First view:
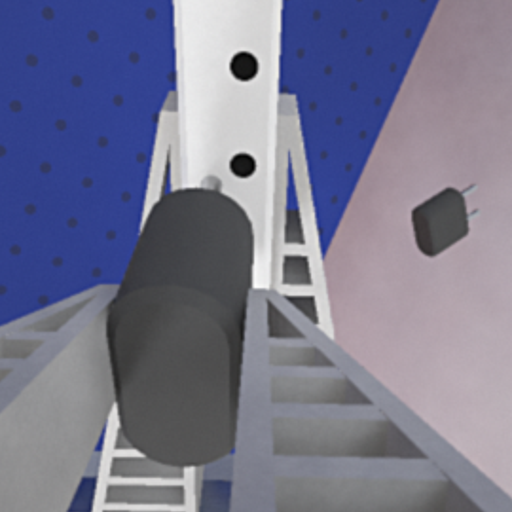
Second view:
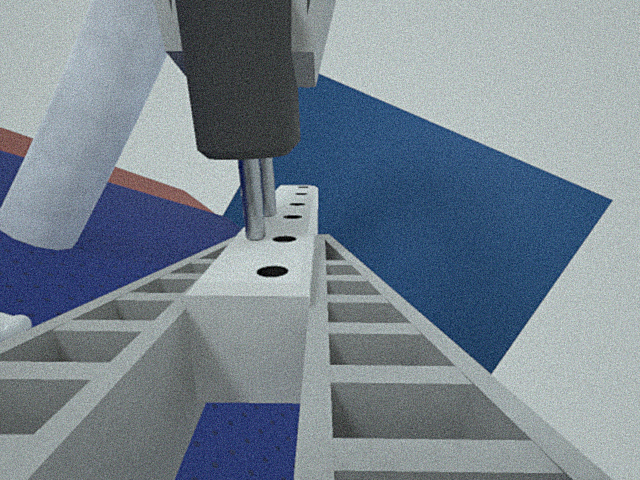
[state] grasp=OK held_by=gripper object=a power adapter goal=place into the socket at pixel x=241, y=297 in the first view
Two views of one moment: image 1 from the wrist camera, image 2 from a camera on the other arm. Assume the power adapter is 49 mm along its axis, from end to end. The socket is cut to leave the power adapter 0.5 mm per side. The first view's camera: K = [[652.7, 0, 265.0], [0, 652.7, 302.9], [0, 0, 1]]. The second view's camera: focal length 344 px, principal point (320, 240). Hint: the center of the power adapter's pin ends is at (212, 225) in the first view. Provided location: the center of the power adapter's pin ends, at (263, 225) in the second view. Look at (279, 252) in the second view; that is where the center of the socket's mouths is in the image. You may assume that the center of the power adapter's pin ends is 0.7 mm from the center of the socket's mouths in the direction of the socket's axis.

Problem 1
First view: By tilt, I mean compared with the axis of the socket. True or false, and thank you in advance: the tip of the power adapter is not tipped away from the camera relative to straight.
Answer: True
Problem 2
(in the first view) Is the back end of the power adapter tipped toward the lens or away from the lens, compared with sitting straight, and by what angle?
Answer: Away from the lens, 3°
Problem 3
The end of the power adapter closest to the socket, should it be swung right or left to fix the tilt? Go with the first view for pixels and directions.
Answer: It should be swung left.
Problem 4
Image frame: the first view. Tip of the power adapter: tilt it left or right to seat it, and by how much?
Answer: Left by 2°
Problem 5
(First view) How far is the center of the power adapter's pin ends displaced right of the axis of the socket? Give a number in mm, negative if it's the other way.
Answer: -7.7
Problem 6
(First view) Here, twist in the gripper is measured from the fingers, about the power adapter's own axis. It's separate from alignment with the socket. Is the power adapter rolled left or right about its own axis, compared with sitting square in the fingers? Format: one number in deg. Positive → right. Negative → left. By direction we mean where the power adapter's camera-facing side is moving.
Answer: 0
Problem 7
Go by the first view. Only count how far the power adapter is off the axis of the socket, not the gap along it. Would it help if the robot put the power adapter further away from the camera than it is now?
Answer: Yes
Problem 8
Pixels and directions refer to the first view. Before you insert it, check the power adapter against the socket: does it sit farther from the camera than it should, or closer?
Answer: Closer
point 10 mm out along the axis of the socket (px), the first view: (239, 324)
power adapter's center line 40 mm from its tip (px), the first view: (184, 351)
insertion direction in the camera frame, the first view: [0.00, -0.56, 0.83]
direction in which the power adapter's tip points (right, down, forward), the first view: [0.05, -0.60, 0.80]
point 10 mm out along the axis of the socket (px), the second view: (277, 201)
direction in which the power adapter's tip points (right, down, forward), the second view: [0.03, 0.94, 0.33]
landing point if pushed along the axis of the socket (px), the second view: (263, 228)
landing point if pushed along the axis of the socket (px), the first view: (212, 223)
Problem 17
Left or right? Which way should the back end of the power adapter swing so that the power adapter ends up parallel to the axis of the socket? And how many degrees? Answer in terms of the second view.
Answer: right, 3°
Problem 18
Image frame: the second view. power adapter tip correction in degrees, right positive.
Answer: -3
